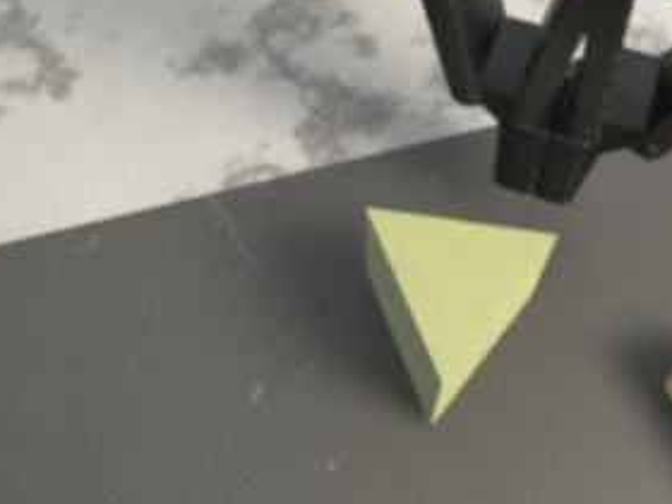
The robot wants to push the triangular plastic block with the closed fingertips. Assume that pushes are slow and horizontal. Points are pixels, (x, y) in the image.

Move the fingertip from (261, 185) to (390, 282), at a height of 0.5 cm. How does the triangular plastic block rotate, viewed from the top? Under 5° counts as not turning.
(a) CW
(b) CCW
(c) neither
c
